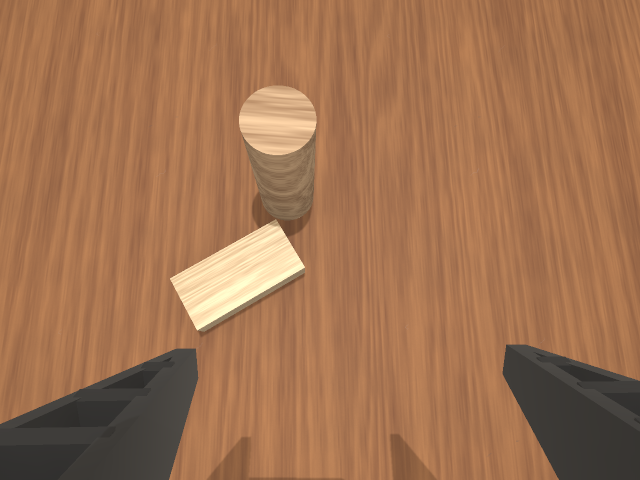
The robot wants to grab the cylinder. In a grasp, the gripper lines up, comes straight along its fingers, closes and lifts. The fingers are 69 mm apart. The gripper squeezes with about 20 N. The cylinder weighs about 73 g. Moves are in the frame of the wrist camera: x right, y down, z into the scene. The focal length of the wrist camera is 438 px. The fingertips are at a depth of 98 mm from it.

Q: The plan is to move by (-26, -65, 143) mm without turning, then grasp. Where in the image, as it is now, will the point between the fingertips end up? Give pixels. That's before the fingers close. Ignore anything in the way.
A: (286, 171)

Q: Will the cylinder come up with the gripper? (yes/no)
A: no
